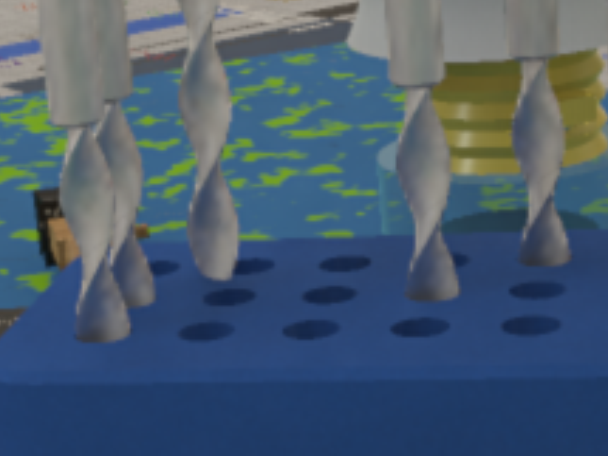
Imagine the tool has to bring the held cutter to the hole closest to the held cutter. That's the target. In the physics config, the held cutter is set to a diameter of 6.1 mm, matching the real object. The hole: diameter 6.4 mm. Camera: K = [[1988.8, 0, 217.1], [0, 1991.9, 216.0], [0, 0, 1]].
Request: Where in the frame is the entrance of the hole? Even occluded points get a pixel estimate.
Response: (228, 297)
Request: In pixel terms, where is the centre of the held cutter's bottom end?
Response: (215, 273)
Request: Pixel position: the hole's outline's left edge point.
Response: (200, 300)
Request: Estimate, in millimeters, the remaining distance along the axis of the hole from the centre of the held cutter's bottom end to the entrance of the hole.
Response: 2 mm
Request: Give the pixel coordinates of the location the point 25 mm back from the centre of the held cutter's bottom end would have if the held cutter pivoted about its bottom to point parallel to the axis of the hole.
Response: (194, 63)
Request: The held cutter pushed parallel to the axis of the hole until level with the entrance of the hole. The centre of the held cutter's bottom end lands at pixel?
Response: (217, 290)
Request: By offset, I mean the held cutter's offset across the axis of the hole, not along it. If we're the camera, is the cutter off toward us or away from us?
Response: away from us
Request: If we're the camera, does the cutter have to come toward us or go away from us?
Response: toward us
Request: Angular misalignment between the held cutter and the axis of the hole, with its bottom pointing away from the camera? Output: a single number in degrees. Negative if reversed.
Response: -1
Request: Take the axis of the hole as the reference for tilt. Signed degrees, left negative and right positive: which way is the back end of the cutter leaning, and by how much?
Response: +2°
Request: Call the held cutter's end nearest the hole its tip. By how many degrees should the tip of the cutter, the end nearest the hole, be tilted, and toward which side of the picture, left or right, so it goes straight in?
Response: 2° to the right
